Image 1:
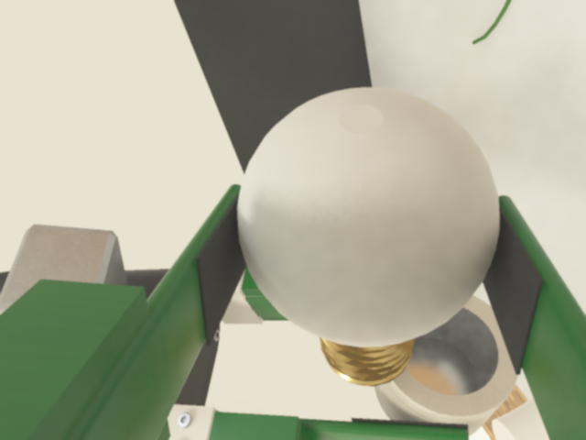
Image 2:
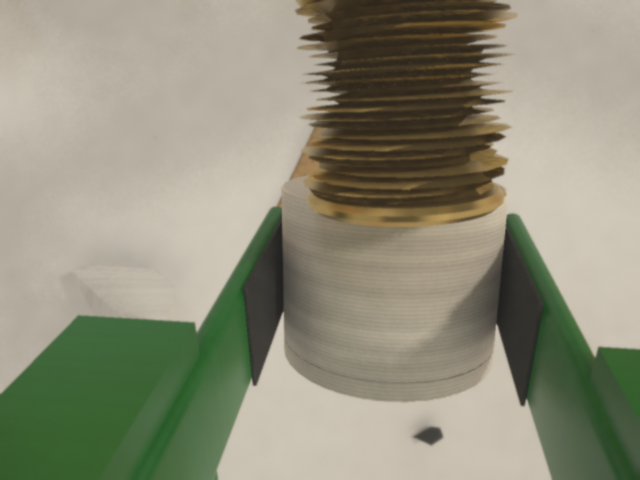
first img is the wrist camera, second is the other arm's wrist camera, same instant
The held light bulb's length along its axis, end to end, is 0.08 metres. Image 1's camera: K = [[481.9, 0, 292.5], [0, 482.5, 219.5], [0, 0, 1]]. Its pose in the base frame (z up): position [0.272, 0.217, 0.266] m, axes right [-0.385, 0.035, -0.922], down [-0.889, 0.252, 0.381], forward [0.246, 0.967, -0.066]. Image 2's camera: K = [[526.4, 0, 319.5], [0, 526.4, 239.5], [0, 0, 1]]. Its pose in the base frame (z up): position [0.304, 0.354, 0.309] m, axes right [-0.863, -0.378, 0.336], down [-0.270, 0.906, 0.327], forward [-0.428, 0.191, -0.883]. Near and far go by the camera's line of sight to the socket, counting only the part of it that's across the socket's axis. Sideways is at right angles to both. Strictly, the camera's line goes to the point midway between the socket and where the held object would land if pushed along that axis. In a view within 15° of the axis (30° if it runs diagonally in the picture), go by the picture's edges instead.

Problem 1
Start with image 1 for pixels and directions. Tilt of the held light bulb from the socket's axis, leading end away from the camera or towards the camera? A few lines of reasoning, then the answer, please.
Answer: Leading end at (366, 343)
50 mm back along its center line: (363, 235)
If it were straight, that would be at (375, 244)
The difference has a component of 6.3 px away from the camera
At about 4.16 px/mm, that's 6.3 / 4.16 = 1.5 mm
Its tail end leans asin(1.5 / 50) = 2° that way, so its leading end points towards the camera
=> Towards
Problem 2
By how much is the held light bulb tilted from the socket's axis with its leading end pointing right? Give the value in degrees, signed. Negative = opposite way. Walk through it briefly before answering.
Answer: Leading end at (366, 343)
50 mm back along its center line: (363, 235)
If it were straight, that would be at (375, 244)
The difference has a component of 14.3 px left
At about 5.01 px/mm, that's 14.3 / 5.01 = 2.9 mm
Its tail end leans asin(2.9 / 50) = 3° that way, so its leading end points right
=> 3
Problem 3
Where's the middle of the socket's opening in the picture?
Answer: (447, 346)
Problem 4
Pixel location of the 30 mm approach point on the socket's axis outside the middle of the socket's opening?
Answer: (470, 295)
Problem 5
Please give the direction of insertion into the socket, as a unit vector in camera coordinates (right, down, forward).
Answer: [0.09, 0.59, 0.80]
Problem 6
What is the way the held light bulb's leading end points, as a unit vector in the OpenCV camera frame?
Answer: [0.13, 0.63, 0.77]
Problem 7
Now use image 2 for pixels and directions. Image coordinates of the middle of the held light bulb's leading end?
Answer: (402, 202)
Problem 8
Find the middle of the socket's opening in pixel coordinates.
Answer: (392, 184)
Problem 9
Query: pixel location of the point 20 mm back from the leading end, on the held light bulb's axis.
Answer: (402, 39)
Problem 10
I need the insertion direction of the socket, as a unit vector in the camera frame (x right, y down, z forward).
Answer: [0.00, 0.97, 0.25]
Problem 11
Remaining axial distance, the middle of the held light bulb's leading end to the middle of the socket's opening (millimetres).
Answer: 0.9 mm
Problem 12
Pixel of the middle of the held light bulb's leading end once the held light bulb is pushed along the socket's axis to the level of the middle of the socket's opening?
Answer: (402, 209)
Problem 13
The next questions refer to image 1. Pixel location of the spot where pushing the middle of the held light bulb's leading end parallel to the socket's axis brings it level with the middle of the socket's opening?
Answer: (366, 344)
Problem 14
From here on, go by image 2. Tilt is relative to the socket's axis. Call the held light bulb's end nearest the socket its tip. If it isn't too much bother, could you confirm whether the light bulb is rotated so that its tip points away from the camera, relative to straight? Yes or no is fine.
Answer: Yes
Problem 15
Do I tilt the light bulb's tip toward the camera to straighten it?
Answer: Yes.
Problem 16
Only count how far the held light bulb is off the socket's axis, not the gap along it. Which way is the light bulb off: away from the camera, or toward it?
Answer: toward
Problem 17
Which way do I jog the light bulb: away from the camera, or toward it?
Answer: away
